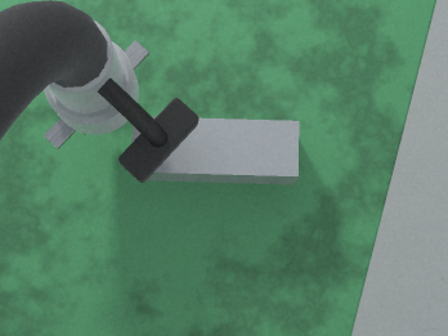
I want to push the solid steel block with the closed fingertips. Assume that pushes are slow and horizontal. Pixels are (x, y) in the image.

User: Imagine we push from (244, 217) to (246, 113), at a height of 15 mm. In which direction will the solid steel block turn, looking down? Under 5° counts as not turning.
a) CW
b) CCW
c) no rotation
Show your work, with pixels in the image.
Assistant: In the image, it goes mostly up.
The center of mass is at (215, 151).
The push's line passes right of the center of mass.
Pushing up, right of the center of mass, turns it counterclockwise.
Answer: b
